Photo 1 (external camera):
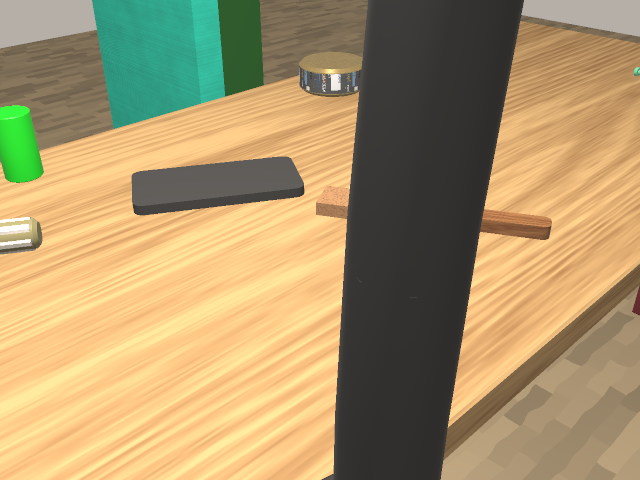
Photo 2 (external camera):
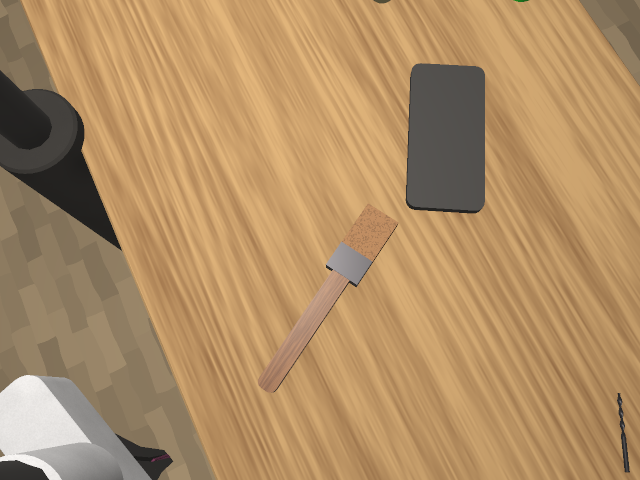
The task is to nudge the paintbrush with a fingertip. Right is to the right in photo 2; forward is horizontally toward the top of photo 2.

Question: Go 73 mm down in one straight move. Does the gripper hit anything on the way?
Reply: Yes
